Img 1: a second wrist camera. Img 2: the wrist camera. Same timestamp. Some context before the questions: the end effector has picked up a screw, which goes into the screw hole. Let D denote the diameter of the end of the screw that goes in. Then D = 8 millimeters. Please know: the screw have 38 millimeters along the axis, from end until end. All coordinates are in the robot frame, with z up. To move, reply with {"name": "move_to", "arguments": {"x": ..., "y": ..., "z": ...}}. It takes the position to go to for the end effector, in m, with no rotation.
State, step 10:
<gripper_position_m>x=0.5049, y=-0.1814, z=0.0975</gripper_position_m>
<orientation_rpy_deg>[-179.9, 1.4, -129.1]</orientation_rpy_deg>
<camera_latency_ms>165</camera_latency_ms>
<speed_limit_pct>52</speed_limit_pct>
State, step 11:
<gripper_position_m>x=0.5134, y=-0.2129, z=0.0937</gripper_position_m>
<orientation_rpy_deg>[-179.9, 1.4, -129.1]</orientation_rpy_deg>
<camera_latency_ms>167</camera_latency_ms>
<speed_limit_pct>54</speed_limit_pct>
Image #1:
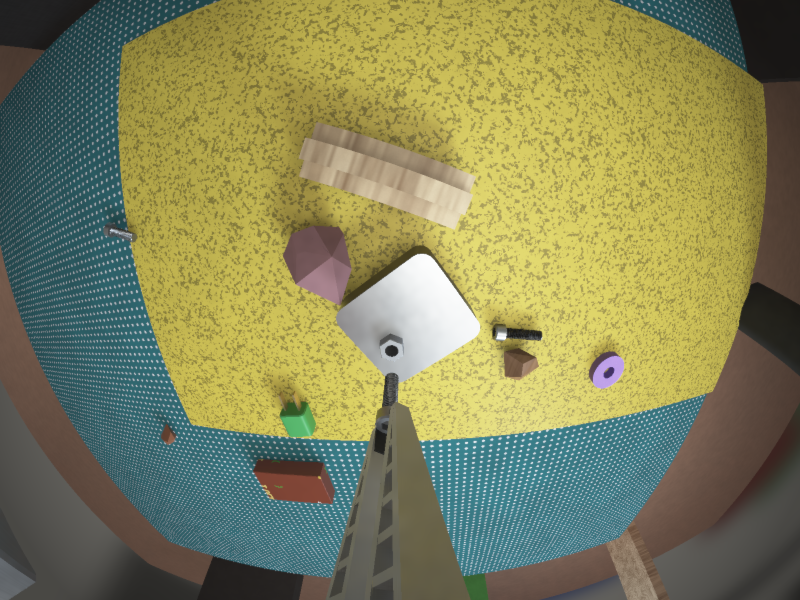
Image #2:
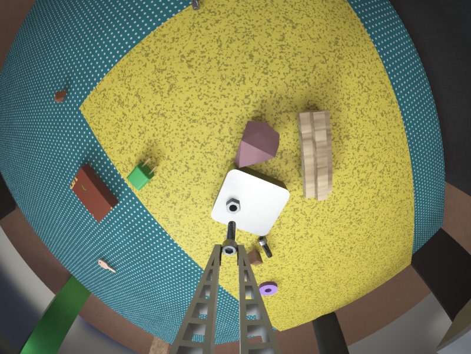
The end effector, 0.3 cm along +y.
{"name": "move_to", "arguments": {"x": 0.5134, "y": -0.2099, "z": 0.0937}}
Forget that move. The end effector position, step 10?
x=0.5049, y=-0.1814, z=0.0975
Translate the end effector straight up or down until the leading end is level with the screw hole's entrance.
{"name": "move_to", "arguments": {"x": 0.5134, "y": -0.2129, "z": 0.0656}}
